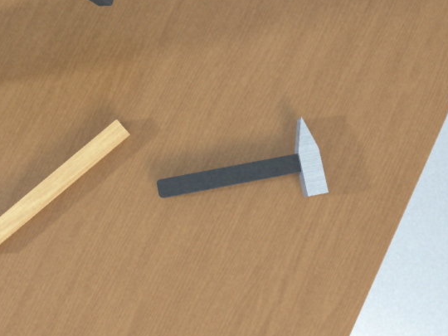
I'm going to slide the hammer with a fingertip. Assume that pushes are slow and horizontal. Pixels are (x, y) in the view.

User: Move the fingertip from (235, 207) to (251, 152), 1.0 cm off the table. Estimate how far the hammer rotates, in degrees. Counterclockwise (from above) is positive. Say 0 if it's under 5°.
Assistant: -37

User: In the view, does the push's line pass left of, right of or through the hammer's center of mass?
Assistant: Left of it

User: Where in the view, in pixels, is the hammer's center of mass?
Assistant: (300, 165)

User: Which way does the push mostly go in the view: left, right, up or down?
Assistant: up
